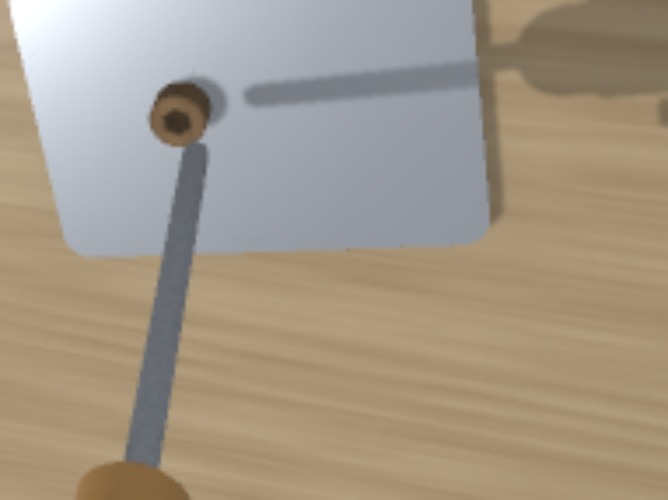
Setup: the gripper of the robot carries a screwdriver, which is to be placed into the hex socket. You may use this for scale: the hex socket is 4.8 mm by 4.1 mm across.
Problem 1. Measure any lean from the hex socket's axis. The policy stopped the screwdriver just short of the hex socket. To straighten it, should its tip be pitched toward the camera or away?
Its tip should be pitched away from the camera.

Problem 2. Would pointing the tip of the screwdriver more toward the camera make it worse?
Yes

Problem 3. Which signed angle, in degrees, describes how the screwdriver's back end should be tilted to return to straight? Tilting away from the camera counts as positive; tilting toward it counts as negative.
-4°

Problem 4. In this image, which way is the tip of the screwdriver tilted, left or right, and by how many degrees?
Left, 4 degrees

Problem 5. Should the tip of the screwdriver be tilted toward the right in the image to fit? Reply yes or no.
yes

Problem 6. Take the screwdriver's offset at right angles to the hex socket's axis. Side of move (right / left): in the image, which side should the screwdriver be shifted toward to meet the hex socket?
Left

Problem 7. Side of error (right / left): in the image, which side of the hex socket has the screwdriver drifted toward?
Right

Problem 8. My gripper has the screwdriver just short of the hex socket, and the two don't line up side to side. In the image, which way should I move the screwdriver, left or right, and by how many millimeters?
Left, 4.3 mm

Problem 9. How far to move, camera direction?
1.2 mm away from the camera.
